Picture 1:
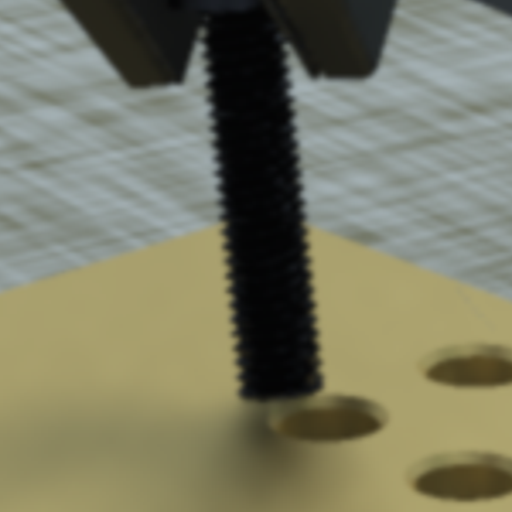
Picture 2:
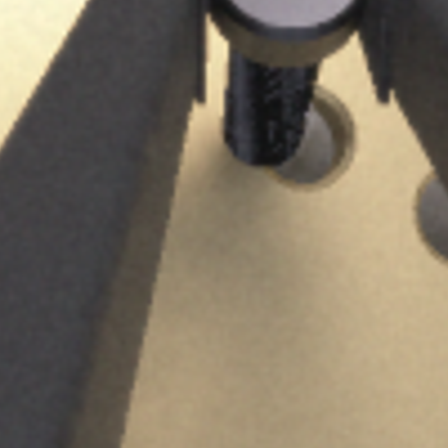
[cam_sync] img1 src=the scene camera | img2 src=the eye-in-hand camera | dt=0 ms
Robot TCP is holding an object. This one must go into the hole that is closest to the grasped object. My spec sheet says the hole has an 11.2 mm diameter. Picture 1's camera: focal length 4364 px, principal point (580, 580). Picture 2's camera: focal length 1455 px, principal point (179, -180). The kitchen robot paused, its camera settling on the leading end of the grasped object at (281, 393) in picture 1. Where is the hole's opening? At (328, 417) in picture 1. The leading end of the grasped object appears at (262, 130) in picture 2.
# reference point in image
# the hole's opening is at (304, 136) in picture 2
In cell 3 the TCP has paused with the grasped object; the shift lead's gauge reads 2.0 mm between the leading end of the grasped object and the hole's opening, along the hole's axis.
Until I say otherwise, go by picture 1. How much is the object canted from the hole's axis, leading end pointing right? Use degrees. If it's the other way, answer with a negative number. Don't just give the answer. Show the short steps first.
Leading end at (281, 393)
30 mm back along its center line: (252, 120)
If it were straight, that would be at (274, 131)
The difference has a component of 22.2 px left
At about 9.38 px/mm, that's 22.2 / 9.38 = 2.4 mm
Its back end leans asin(2.4 / 30) = 5° that way, so its leading end points right
Answer: 5

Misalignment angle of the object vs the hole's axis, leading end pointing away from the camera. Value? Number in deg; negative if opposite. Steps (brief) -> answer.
If it were straight, the object would be seen about 68° from end-on
It's seen about 79° from end-on
Its back end leans 79 - 68 = 11° away from the camera, so its leading end points toward the camera
Answer: -11

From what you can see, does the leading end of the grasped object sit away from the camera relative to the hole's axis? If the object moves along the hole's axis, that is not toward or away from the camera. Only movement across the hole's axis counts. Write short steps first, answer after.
Picture 1: leading end at (281, 393), hole at (328, 417)
Picture 2: leading end at (262, 130), hole at (304, 136)
Let g be the gap along the axis, d the offset away from picture 1's camera, and s the offset to the right in picture 1
s ≈ -5.1 mm
In picture 1 it looks 2.8 mm out along the axis: 0.92 g + 0.38 d = 2.8
In picture 2 it looks -3.3 mm across the axis (down is positive): -0.99 d + 0.16 s = -3.3
Solving: g = 2.0 mm, d = 2.5 mm
Answer: yes
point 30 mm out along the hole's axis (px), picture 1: (323, 156)
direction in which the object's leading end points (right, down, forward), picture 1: [0.09, 0.97, 0.24]
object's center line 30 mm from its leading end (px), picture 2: (277, 40)
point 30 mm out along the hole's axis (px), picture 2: (372, 89)
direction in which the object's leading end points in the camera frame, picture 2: [0.00, 0.50, 0.87]
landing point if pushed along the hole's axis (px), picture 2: (259, 133)
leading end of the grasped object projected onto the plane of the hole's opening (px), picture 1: (282, 409)
